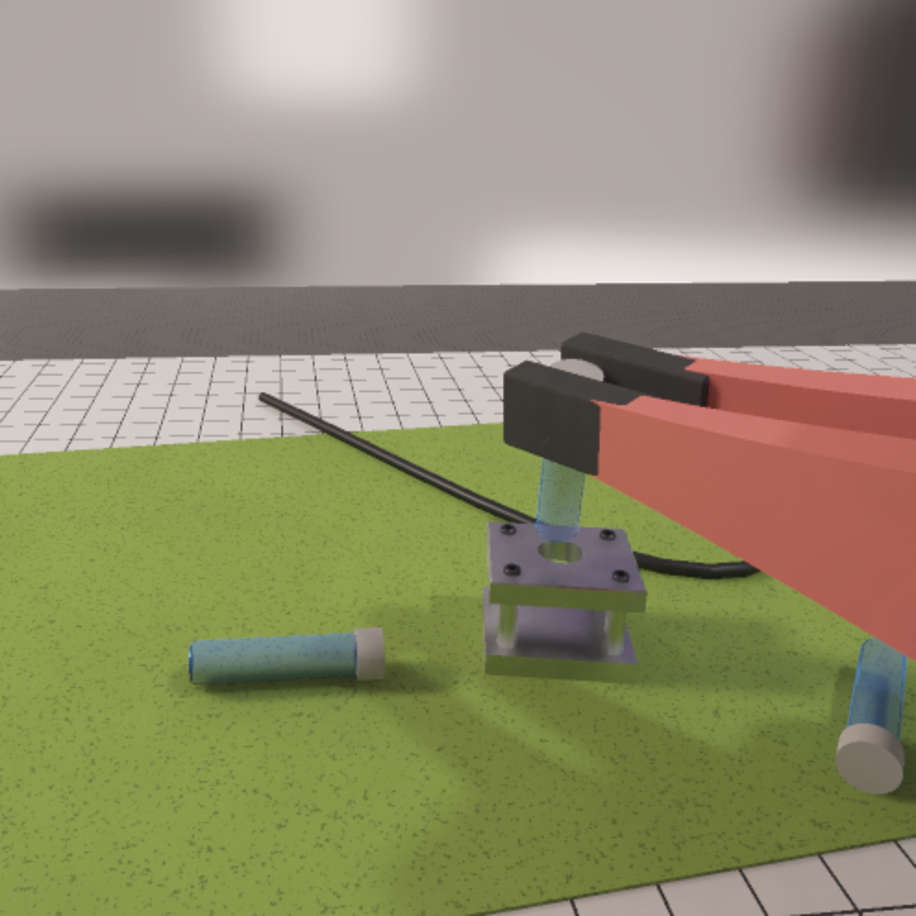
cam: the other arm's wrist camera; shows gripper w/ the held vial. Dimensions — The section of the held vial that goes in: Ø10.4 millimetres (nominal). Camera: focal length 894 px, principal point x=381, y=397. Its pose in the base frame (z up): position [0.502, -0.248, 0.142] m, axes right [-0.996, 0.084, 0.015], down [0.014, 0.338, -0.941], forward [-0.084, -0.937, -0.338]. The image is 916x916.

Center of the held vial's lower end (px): x=556, y=530
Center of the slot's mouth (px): x=560, y=551
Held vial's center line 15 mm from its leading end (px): x=561, y=484
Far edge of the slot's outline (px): x=561, y=540
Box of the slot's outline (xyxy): [537, 540, 583, 563]
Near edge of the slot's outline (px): x=559, y=562
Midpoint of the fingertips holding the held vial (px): x=543, y=386
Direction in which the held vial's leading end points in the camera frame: [0.02, 0.82, 0.57]
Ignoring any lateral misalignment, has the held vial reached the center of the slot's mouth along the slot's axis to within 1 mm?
No
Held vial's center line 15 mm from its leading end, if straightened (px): x=561, y=475
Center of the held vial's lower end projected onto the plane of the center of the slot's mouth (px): x=553, y=558
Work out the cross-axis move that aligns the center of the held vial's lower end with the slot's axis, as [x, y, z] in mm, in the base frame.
[-2.8, -3.6, 0.0]
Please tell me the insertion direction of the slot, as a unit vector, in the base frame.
[0.00, 0.00, -1.00]
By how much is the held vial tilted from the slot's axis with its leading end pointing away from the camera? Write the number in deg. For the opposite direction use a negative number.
+15
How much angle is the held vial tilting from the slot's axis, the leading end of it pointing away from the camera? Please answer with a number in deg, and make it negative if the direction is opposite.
+15
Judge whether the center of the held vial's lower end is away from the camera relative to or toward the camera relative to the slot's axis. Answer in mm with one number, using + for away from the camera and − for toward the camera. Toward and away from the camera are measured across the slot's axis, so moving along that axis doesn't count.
-4
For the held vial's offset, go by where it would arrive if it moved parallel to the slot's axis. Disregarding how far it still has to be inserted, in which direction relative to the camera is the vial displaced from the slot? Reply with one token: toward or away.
toward
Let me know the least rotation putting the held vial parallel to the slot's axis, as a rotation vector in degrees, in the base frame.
[15, -3, 0]
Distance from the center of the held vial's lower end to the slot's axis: 5 mm
